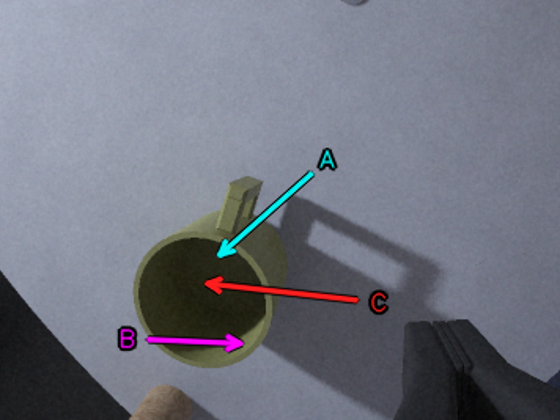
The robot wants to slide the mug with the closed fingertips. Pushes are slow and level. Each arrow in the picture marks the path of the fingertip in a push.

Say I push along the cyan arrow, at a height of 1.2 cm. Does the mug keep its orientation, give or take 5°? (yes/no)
no
